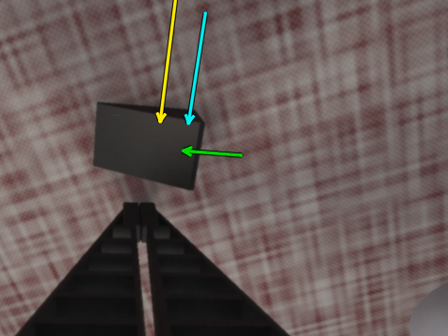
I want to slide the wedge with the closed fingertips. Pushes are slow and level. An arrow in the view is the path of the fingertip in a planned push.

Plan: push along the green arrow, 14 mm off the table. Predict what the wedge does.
It slides along with almost no turn.
